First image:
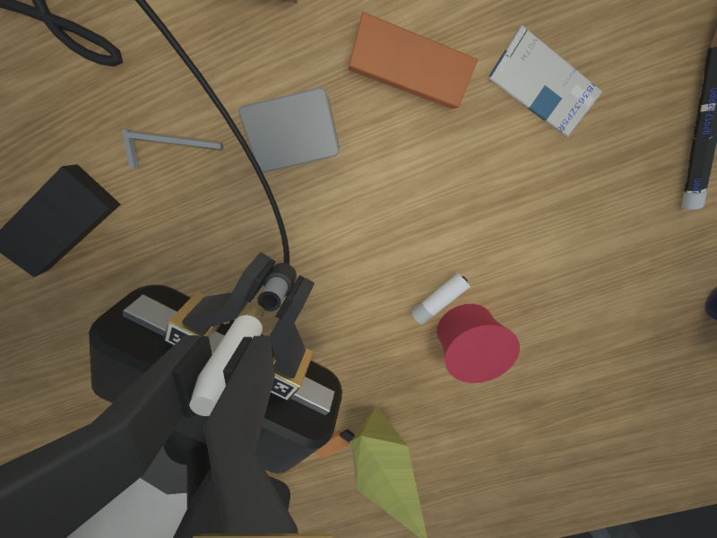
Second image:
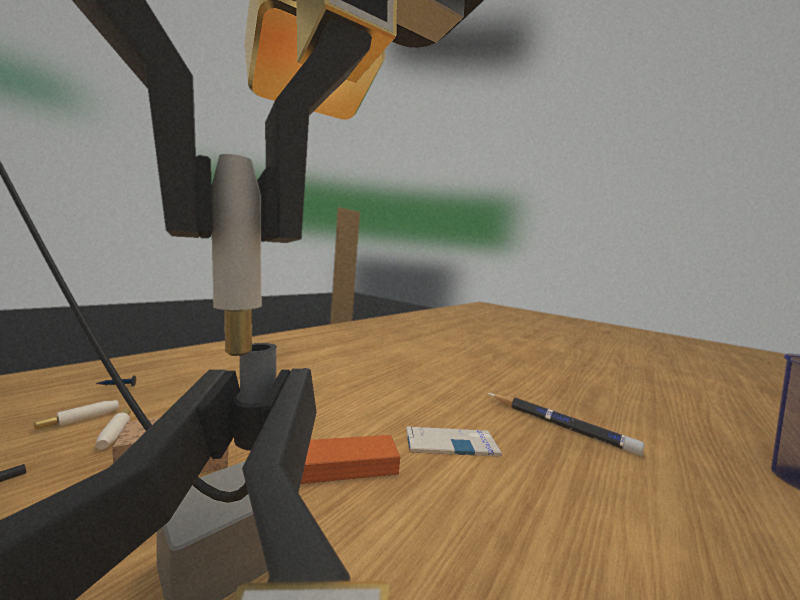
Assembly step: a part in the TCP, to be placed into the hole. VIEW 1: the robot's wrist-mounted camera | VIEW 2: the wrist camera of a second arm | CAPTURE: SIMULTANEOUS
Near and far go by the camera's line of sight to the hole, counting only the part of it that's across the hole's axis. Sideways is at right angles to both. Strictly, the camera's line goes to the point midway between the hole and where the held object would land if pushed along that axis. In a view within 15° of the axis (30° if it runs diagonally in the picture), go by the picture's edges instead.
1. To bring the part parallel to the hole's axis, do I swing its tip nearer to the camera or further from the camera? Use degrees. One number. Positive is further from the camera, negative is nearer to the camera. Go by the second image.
0
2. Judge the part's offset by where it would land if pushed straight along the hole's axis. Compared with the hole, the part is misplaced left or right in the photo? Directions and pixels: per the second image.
Left
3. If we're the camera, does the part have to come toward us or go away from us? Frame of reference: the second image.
away from us
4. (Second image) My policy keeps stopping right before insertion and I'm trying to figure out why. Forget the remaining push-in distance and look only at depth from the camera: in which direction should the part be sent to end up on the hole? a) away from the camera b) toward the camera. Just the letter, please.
a
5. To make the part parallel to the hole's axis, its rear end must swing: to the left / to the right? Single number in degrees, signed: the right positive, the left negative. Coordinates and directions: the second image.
0
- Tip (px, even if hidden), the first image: [257, 309]
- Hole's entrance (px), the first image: [269, 301]
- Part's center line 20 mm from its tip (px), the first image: [238, 344]
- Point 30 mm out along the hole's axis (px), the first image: [239, 357]
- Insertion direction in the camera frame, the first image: [0.00, -0.40, 0.92]
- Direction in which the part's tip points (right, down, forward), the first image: [-0.01, -0.40, 0.92]
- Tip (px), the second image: [238, 353]
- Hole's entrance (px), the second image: [258, 347]
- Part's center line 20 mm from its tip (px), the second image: [237, 265]
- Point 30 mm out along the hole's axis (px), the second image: [256, 223]
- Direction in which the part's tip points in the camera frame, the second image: [-0.05, 0.99, 0.13]
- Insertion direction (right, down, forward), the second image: [-0.05, 0.99, 0.13]
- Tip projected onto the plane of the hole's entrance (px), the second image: [238, 354]
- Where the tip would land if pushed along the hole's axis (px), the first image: [257, 309]
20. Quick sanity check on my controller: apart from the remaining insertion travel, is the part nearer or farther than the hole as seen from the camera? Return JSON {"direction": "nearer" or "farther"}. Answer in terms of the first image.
{"direction": "farther"}
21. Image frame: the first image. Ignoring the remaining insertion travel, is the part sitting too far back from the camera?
Yes.
